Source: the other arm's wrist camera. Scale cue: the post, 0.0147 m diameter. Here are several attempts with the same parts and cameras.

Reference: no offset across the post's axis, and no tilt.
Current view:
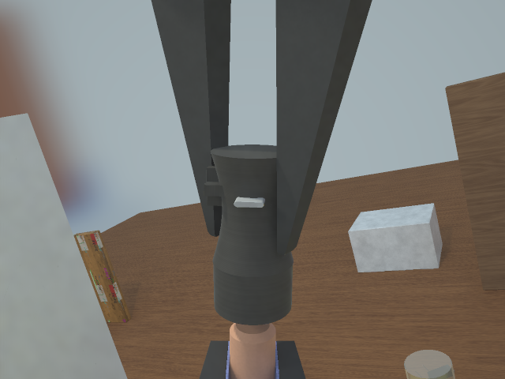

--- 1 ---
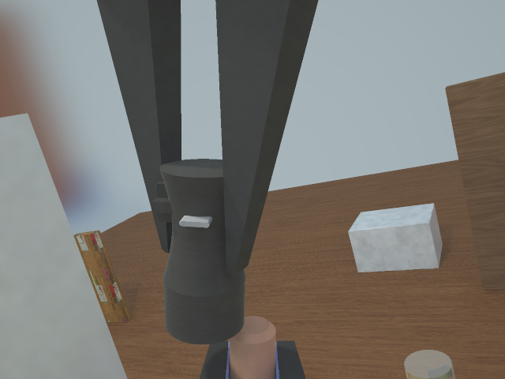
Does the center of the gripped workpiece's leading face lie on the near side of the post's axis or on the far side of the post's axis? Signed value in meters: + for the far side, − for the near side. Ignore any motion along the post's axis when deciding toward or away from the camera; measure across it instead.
-0.0024
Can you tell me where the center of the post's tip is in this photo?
(252, 324)
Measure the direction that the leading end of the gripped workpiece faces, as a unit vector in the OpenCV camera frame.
[-0.02, 0.96, 0.26]

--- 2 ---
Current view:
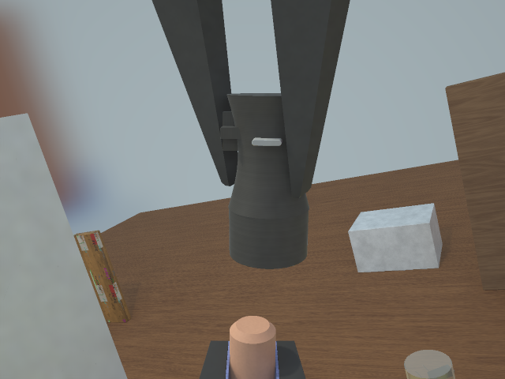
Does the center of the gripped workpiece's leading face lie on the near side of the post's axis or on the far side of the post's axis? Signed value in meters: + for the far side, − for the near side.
0.0039
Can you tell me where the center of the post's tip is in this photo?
(252, 324)
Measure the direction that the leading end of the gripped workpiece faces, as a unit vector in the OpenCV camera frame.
[0.00, 0.97, 0.24]

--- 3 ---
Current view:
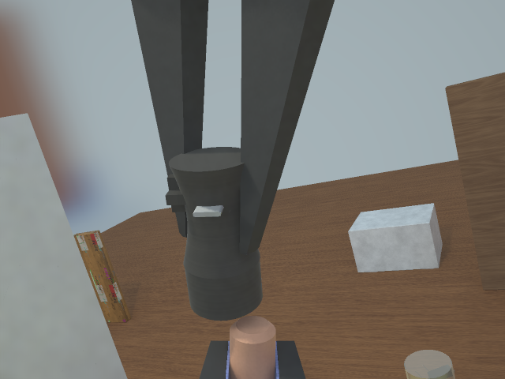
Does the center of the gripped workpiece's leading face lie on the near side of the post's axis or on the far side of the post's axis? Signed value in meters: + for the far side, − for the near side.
0.0084
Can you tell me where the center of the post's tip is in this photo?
(252, 324)
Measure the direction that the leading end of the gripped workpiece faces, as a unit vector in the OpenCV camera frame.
[0.07, 0.93, 0.35]

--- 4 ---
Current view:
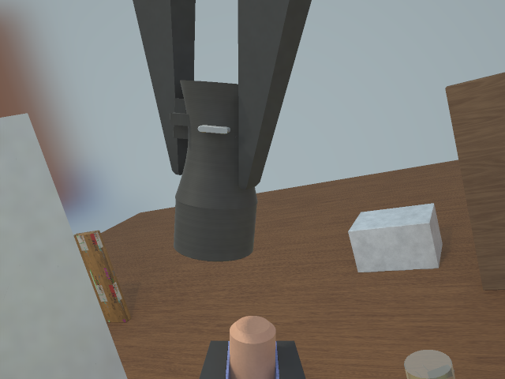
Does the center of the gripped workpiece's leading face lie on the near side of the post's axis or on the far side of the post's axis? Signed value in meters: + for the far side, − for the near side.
0.0017
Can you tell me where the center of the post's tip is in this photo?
(252, 324)
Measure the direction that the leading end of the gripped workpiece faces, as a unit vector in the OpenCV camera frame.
[-0.08, 0.98, 0.20]

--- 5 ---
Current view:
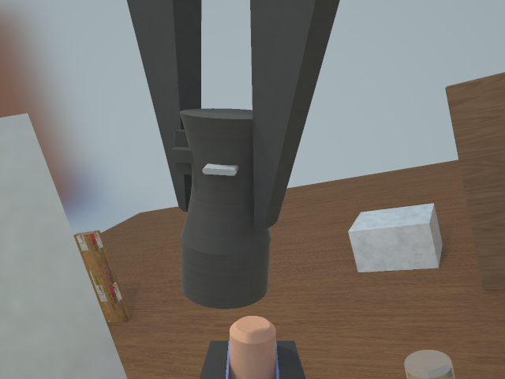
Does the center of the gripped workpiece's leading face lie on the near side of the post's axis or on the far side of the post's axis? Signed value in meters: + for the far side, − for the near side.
-0.0106
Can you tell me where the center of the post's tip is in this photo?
(252, 324)
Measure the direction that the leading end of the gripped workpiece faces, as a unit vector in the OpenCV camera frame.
[-0.04, 0.96, 0.27]
